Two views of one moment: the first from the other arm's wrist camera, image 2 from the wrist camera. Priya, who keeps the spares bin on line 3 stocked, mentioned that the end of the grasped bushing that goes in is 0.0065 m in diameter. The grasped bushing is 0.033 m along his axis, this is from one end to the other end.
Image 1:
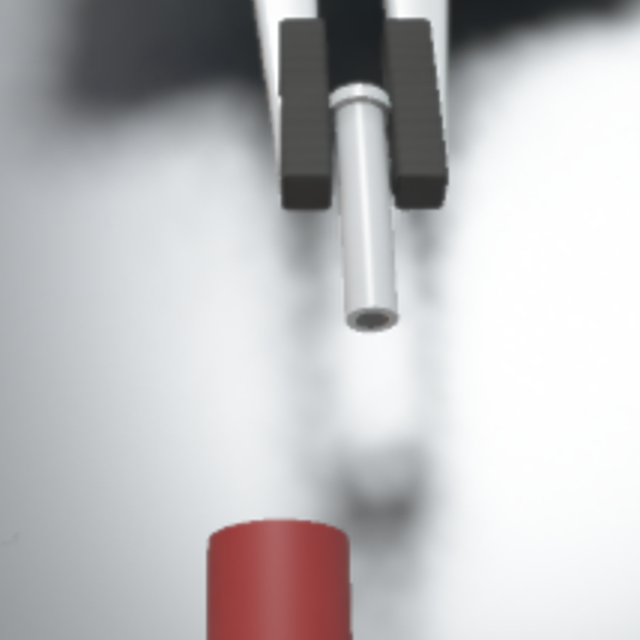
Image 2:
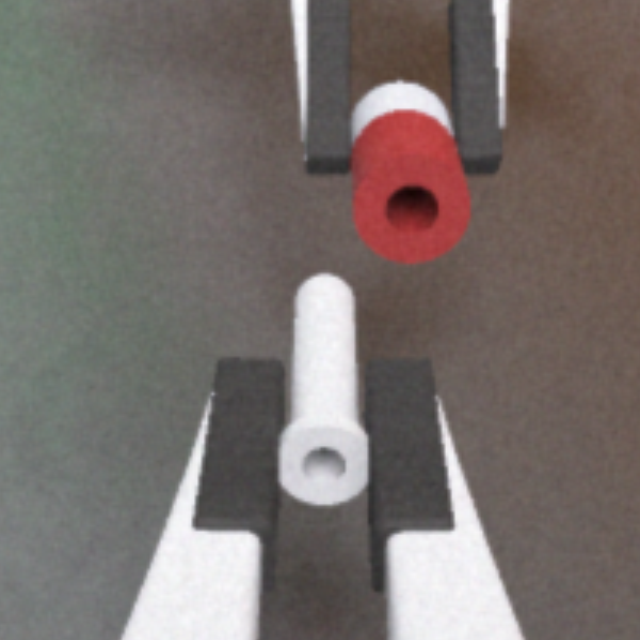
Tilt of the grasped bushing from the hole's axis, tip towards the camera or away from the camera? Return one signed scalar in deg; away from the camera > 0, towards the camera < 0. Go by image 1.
0
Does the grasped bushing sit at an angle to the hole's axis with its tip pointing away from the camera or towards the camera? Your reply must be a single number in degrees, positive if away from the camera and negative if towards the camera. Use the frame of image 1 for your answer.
0
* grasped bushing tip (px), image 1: (371, 320)
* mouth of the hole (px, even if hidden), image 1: (278, 542)
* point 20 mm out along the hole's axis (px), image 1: (276, 379)
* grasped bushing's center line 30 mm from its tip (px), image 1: (359, 122)
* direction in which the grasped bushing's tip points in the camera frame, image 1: [0.00, 0.89, -0.46]
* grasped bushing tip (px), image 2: (324, 300)
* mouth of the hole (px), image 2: (412, 209)
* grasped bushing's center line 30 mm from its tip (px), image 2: (324, 447)
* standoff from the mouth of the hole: 0.0275 m
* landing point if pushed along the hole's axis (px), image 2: (325, 206)
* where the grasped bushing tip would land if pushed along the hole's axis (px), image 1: (382, 539)
